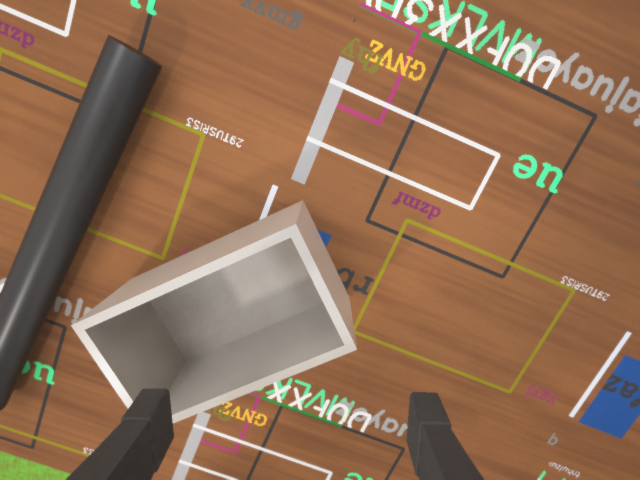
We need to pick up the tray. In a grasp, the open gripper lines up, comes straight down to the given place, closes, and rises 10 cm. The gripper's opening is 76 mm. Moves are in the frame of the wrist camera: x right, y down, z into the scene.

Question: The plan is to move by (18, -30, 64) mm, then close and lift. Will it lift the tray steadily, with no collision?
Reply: Yes.

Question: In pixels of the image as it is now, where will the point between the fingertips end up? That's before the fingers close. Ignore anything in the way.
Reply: (336, 295)

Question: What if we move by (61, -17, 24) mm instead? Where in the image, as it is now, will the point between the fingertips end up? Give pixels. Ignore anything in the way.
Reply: (452, 342)

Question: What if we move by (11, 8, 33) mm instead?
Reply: (324, 398)
